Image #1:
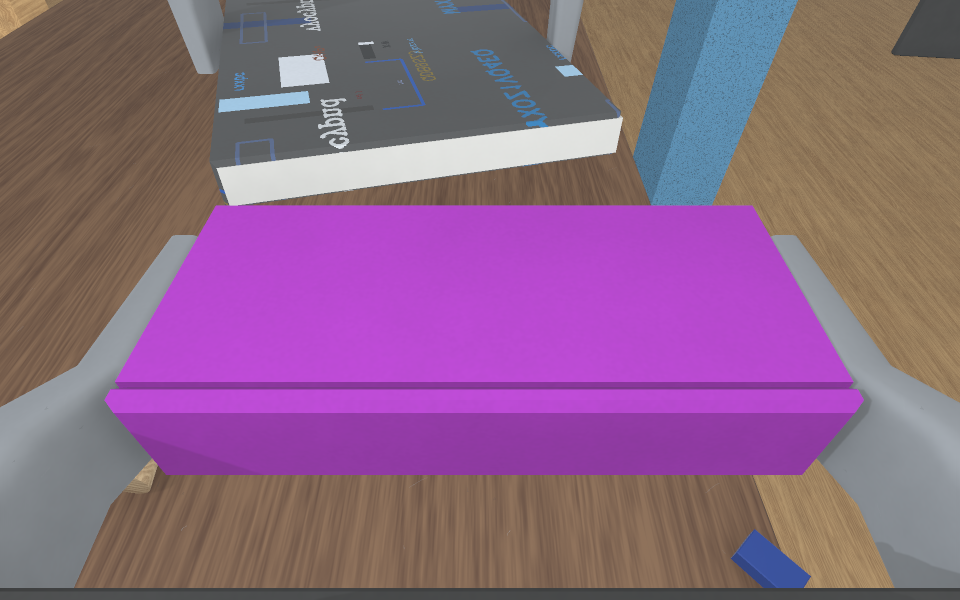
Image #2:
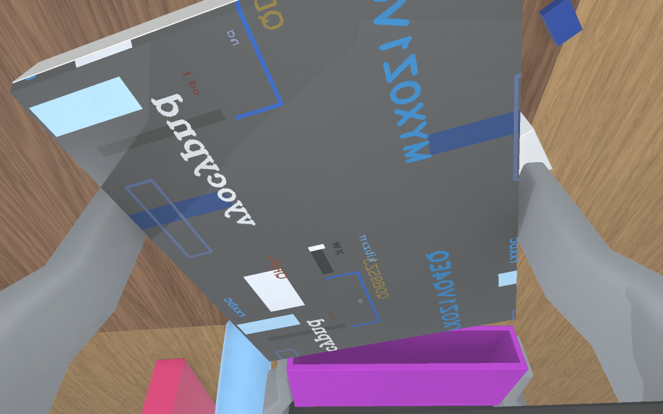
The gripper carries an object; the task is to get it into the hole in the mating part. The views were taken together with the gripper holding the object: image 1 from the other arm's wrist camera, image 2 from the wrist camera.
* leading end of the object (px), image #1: (435, 159)
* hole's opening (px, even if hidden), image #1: (484, 244)
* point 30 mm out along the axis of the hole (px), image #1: (484, 156)
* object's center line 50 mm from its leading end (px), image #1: (392, 66)
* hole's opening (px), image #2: (404, 346)
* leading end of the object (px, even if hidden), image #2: (384, 329)
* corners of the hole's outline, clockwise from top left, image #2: (295, 331), (509, 330), (520, 362), (292, 364)
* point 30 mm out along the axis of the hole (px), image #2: (414, 306)
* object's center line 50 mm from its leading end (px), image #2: (343, 237)
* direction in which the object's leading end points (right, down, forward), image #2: [0.30, 0.69, 0.65]
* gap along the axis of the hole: 22 mm
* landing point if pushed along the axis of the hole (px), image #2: (379, 356)
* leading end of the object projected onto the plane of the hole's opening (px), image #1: (427, 226)
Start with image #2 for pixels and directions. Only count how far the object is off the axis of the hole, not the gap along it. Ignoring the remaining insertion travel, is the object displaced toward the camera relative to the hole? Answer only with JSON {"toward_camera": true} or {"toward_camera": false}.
{"toward_camera": true}
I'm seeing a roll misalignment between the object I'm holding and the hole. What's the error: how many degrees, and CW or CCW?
1.5° CCW
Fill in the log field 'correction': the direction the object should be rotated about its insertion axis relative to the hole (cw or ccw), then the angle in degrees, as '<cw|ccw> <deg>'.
cw 1.5
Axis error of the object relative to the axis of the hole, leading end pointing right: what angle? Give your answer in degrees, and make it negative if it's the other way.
+16.3
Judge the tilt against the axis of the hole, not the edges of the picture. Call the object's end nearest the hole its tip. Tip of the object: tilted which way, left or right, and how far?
16.3° to the right
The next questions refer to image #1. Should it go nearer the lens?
No
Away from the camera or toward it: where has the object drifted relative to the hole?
Toward it
